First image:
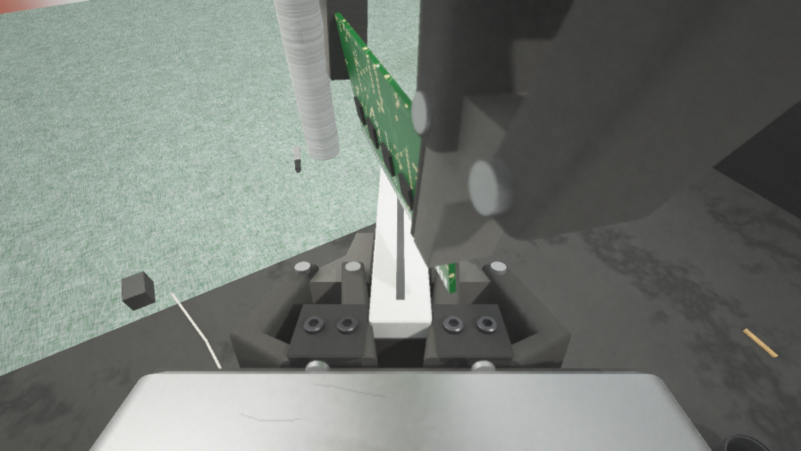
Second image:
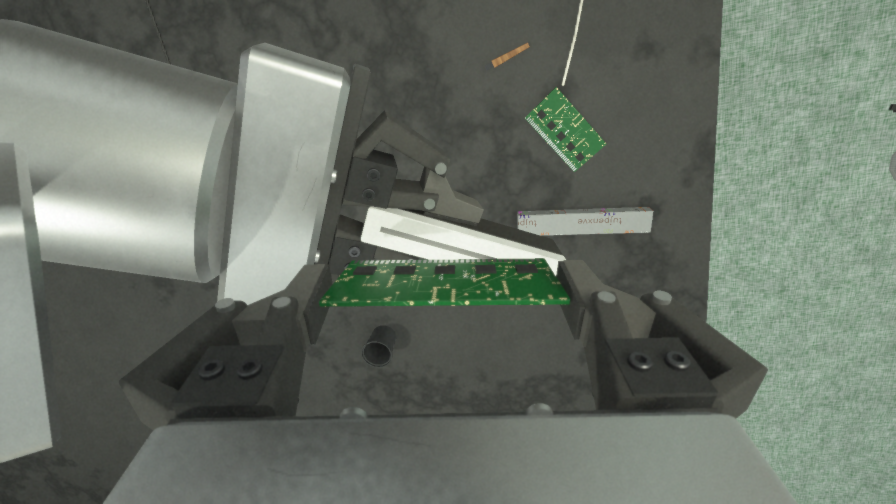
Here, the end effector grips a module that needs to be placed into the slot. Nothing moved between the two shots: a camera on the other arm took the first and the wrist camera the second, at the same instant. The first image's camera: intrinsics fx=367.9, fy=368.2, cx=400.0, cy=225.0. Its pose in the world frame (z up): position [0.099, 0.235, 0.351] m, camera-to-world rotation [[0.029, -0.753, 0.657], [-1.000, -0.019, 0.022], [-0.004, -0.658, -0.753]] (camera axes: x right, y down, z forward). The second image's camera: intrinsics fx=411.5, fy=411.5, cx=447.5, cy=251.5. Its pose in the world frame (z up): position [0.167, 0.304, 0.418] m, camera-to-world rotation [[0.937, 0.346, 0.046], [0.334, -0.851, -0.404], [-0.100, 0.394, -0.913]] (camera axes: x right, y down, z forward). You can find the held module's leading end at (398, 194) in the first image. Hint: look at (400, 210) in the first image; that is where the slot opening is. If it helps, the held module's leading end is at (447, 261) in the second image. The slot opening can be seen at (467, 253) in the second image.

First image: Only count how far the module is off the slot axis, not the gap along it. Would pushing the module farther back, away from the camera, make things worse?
No
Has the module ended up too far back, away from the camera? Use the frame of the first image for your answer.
No
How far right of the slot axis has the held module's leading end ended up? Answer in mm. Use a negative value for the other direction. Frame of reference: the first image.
-0.5
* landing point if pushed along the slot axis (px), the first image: (398, 229)
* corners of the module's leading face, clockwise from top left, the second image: (356, 260), (540, 258), (540, 262), (356, 264)
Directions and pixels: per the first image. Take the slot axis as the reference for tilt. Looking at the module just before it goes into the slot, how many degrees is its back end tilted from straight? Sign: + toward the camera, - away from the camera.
+7°
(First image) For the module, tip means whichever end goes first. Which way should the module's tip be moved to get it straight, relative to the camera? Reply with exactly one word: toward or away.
toward
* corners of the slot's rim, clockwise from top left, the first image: (397, 156), (403, 156), (405, 297), (395, 297)
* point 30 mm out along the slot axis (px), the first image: (400, 126)
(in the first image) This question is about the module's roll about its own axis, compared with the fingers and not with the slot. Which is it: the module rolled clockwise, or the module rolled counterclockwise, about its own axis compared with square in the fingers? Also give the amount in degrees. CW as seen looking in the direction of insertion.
1 degree counterclockwise
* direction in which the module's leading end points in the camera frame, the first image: [0.13, 0.67, 0.73]
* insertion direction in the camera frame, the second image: [-0.04, -0.44, 0.90]
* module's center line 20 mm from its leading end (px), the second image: (445, 280)
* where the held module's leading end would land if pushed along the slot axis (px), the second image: (446, 246)
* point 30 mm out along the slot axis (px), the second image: (474, 291)
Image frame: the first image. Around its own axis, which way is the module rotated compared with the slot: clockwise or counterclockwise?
counterclockwise
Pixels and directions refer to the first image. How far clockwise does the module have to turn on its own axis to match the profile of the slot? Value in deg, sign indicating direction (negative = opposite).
19
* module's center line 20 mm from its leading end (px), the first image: (388, 135)
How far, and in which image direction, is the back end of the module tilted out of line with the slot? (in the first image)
7° to the left
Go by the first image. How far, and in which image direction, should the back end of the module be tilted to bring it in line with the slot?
7° to the right
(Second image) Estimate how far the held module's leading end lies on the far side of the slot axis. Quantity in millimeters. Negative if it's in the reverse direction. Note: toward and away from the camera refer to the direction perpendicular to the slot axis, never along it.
-4.5
